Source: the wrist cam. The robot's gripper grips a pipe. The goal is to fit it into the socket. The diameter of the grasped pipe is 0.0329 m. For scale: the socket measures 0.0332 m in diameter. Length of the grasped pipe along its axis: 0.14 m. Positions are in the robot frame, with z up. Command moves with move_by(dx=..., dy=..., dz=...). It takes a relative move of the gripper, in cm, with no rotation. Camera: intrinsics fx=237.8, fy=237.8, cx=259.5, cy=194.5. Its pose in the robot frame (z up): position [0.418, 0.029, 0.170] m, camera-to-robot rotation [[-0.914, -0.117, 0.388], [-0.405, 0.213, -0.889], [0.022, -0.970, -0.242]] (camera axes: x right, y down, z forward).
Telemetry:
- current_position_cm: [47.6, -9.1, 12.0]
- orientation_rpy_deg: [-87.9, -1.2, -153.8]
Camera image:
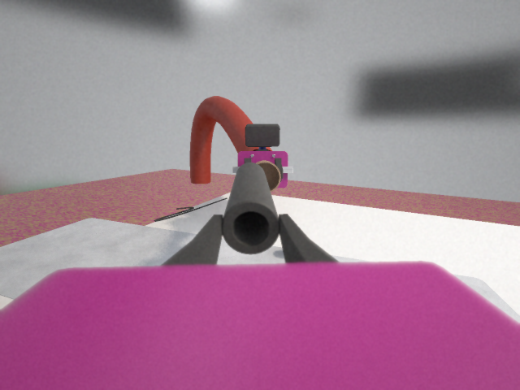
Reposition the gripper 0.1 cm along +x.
move_by(dx=0.1, dy=0.0, dz=0.0)
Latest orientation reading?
[-87.9, -1.2, -153.8]
